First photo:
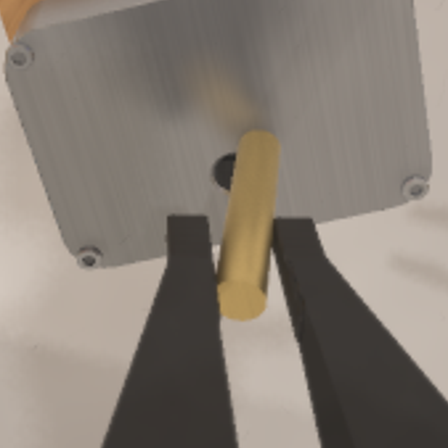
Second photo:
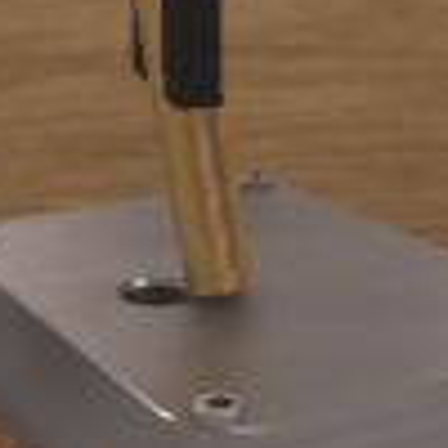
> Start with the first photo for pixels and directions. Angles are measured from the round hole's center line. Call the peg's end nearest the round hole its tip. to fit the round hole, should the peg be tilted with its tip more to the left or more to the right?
left
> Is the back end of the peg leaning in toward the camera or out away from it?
away
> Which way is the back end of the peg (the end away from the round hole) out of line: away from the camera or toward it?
Away from the camera
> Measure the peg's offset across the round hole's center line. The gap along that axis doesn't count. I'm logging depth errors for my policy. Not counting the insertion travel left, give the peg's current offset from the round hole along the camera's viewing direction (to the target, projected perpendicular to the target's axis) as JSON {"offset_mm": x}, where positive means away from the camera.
{"offset_mm": -6.8}
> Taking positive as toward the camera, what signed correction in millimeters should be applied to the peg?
-6.8 mm
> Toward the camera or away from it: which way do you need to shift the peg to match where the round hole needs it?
Away
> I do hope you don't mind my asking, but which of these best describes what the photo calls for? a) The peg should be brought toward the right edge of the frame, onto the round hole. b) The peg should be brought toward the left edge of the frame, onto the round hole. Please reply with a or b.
b
